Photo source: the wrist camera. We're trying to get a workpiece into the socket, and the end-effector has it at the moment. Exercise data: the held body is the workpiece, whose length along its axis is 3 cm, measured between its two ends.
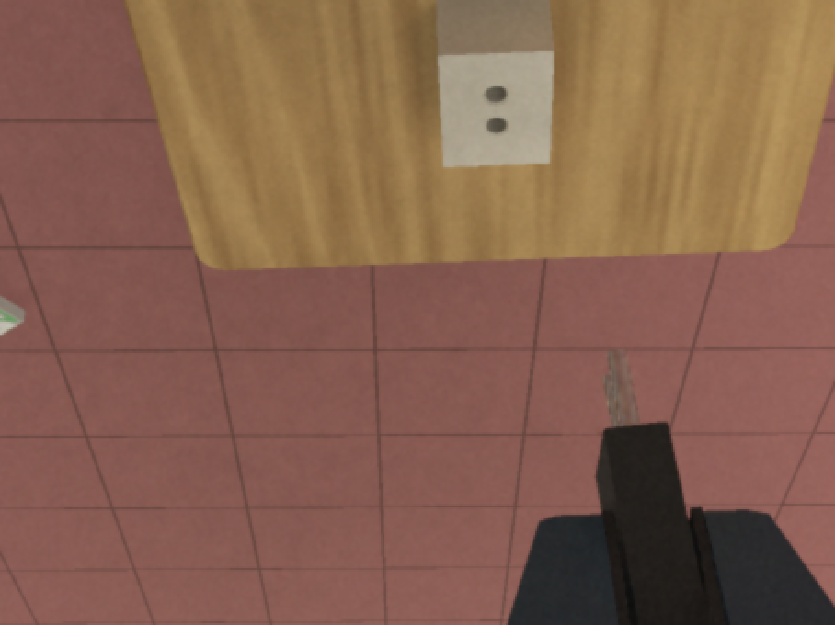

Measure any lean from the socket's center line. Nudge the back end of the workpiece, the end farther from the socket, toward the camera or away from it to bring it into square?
Toward the camera
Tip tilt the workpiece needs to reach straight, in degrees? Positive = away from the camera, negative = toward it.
+8°
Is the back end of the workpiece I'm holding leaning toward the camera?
No.
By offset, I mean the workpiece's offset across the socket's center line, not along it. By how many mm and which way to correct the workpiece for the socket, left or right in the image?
11 mm left
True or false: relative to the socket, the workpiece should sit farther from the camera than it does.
True
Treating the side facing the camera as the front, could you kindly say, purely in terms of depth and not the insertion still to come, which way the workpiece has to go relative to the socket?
Toward the back
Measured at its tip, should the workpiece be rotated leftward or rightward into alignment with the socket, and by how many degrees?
Rightward, 4°
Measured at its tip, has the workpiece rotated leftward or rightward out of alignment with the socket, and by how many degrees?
Leftward, 4°
